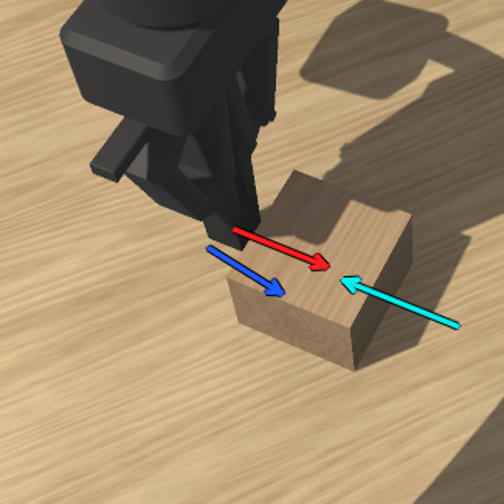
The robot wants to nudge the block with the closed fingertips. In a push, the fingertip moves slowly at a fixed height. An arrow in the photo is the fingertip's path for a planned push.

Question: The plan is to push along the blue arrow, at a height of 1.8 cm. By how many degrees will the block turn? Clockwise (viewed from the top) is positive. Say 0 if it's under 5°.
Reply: -17
